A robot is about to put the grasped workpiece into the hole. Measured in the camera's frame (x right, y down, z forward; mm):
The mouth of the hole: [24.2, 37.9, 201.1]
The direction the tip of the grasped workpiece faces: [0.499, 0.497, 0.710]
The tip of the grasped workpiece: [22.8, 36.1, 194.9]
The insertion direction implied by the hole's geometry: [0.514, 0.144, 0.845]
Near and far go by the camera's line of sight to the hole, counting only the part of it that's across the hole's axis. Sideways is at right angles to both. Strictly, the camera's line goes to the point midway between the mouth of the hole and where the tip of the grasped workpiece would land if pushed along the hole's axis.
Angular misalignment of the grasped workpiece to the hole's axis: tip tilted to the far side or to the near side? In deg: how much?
1° to the near side
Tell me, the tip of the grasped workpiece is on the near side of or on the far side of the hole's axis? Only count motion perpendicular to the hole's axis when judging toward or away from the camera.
near side
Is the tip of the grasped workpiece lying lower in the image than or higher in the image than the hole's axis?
higher
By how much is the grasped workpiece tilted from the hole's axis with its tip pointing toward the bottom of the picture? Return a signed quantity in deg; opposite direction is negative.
+22
